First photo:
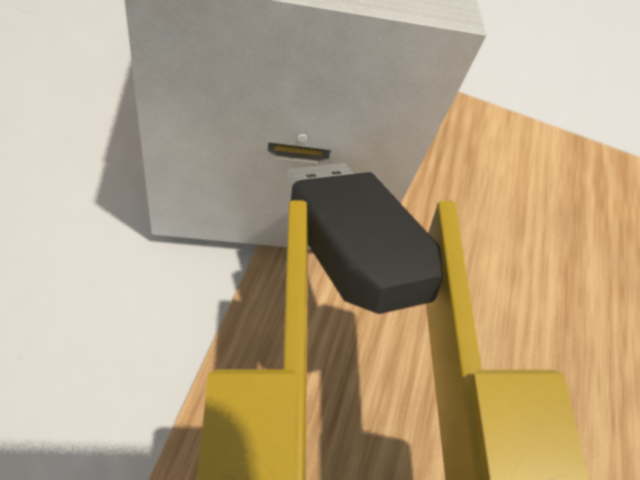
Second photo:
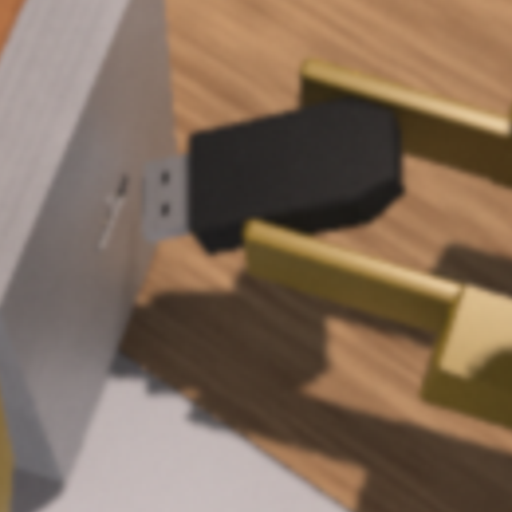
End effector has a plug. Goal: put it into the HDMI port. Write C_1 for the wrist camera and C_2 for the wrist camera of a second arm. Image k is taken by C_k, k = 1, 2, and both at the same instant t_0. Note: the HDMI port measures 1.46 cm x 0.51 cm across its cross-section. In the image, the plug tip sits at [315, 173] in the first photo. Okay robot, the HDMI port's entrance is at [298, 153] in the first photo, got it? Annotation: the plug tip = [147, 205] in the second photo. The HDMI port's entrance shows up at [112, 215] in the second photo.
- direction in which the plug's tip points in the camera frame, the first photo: [-0.39, -0.59, 0.71]
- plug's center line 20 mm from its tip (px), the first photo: [352, 222]
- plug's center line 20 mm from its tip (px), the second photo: [260, 181]
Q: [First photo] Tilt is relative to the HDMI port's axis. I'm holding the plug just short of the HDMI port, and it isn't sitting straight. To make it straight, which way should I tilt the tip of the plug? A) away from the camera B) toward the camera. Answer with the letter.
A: B
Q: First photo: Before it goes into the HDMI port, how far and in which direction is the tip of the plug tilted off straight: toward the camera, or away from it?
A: 17° away from the camera
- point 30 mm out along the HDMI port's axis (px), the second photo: [284, 266]
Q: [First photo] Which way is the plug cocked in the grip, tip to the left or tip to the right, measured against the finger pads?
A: left
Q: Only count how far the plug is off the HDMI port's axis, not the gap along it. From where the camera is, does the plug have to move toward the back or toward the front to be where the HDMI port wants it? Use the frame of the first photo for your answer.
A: front
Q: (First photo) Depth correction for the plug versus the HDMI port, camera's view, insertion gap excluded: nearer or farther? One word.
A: nearer
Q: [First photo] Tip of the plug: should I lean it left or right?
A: Right.
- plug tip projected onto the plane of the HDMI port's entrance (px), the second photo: [121, 197]
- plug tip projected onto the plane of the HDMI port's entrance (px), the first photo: [315, 158]
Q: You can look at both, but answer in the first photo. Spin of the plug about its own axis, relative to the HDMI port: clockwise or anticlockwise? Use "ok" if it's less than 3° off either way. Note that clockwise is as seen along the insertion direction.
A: ok
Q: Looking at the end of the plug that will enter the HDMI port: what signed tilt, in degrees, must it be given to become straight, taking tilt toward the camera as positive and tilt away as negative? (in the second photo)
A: 10°
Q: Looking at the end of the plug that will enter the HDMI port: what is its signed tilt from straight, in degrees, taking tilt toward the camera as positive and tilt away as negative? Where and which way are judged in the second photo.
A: -10°
